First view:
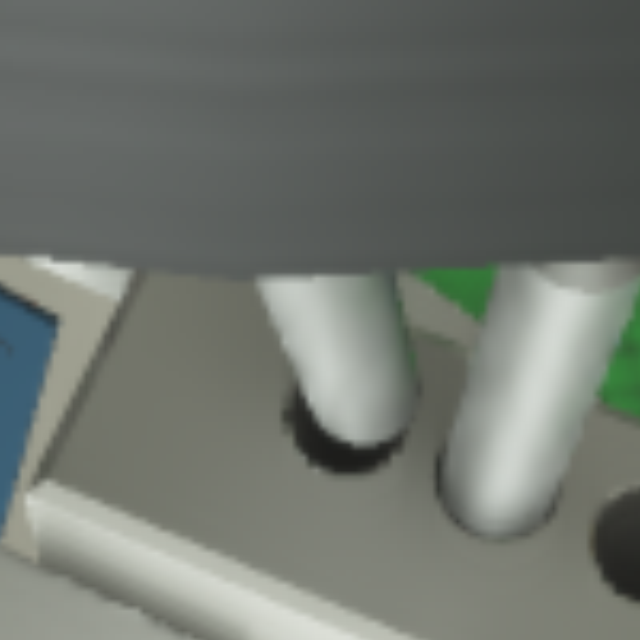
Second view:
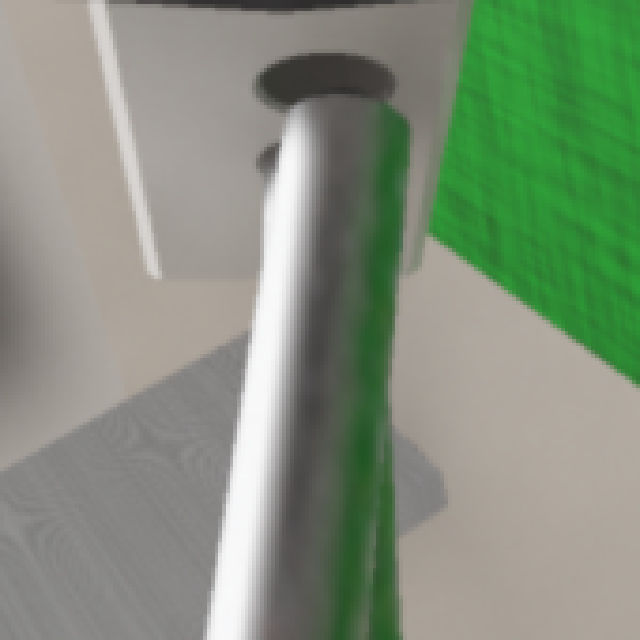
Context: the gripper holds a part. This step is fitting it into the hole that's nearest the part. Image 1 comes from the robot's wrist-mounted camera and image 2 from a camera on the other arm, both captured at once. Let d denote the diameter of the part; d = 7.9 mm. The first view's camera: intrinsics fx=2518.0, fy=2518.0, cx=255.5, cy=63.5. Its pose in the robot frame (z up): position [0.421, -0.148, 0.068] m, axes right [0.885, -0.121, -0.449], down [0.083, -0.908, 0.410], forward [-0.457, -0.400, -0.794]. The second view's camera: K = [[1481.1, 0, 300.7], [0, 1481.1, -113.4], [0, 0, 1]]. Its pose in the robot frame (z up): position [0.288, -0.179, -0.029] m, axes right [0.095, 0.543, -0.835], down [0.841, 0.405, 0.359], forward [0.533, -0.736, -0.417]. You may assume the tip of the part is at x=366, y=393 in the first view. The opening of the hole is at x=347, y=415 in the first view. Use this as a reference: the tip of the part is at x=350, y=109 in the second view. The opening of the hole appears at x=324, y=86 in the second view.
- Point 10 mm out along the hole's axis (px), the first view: x=354, y=367
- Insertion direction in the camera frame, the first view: [-0.02, 0.45, 0.89]
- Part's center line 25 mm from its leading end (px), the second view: x=300, y=522
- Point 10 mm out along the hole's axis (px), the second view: x=328, y=239
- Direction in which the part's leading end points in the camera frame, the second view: [0.13, -0.76, 0.64]
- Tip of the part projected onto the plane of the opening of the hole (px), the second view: x=350, y=91
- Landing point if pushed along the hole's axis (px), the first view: x=365, y=399
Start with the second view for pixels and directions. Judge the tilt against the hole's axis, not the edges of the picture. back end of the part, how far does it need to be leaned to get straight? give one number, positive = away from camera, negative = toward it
+5°
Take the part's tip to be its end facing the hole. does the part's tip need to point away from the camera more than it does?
no
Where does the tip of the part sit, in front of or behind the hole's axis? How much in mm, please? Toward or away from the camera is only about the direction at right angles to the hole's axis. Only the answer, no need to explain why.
Behind, 0.8 mm
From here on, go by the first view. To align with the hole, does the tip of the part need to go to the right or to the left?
Left
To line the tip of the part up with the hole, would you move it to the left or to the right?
Left
